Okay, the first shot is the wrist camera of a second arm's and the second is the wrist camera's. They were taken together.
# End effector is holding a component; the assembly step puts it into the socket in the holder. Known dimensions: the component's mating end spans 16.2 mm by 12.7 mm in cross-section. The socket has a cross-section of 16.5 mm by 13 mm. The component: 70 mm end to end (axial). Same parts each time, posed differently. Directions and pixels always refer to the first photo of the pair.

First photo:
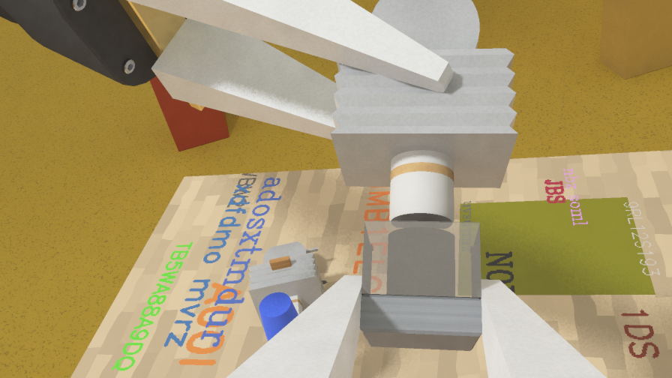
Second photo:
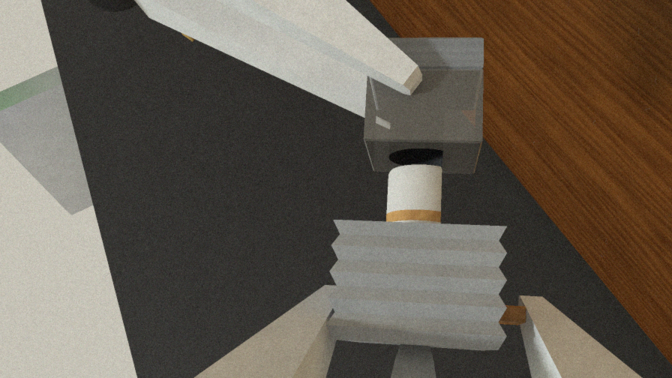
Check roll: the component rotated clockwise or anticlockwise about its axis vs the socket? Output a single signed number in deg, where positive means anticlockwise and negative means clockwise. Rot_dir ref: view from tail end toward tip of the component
0
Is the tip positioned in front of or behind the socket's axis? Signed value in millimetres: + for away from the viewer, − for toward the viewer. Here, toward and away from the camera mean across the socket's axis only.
0
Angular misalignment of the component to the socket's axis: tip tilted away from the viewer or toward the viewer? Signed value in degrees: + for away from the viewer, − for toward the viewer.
0
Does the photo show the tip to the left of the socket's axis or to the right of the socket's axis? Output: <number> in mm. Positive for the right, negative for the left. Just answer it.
0

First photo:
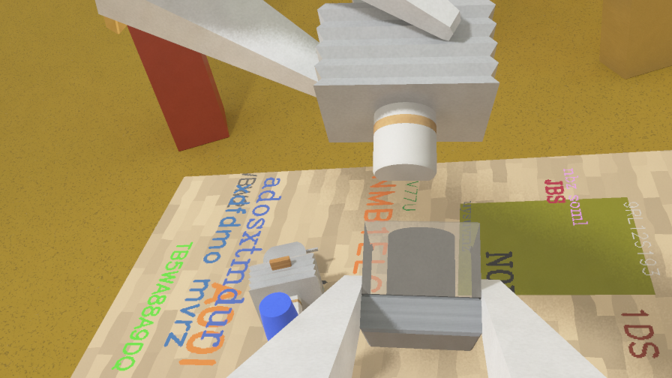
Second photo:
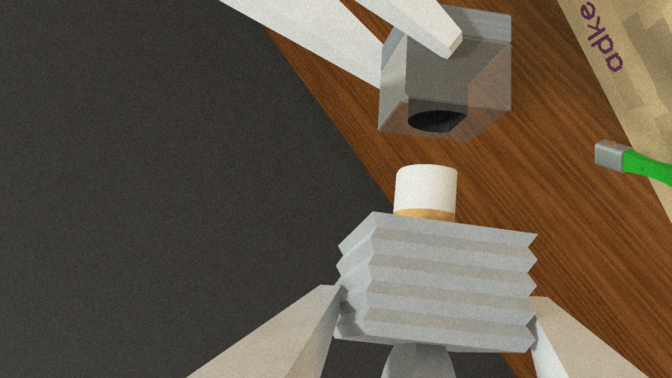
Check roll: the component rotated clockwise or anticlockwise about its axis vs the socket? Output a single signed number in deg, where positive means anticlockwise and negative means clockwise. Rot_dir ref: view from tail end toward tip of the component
+1
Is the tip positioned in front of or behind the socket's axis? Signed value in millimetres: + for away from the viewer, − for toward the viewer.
-4
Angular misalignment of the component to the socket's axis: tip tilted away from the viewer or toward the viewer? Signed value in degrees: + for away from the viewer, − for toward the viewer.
+2
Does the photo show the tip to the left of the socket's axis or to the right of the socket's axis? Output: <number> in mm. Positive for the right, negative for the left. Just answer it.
-4

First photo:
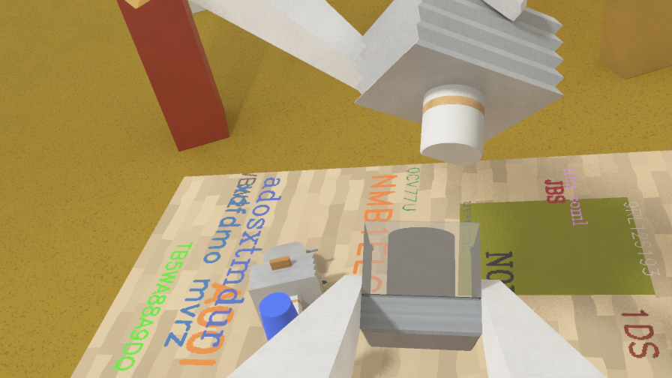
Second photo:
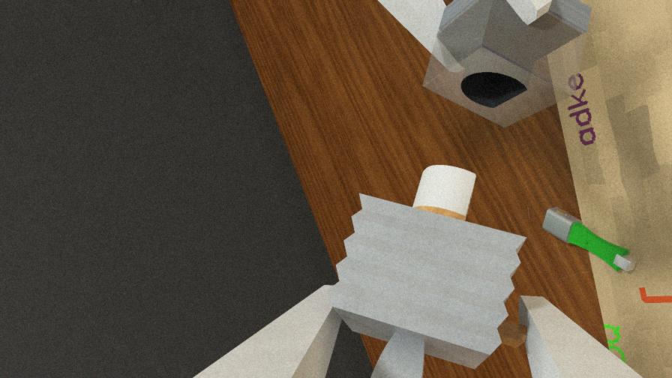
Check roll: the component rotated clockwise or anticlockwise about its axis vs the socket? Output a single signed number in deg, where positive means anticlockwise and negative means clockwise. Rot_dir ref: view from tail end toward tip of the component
+30
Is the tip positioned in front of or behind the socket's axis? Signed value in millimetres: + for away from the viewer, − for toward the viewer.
0
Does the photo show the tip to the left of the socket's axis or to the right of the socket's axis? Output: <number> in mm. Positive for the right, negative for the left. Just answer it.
+7

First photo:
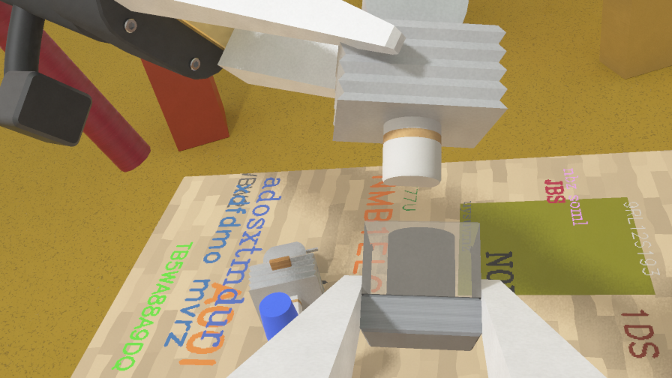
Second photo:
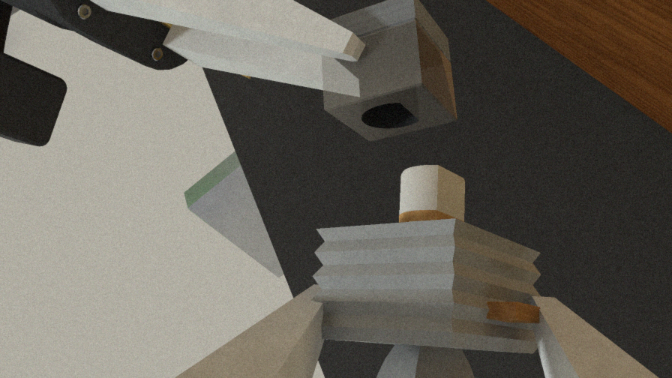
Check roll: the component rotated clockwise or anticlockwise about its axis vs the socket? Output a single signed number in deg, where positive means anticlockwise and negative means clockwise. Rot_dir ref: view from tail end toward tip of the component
+10
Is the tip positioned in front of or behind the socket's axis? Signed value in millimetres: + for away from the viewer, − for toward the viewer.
+11
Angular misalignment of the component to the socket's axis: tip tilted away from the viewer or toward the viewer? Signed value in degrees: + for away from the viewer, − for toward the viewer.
+8
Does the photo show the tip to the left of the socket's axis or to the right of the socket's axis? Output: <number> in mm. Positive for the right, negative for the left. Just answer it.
-3
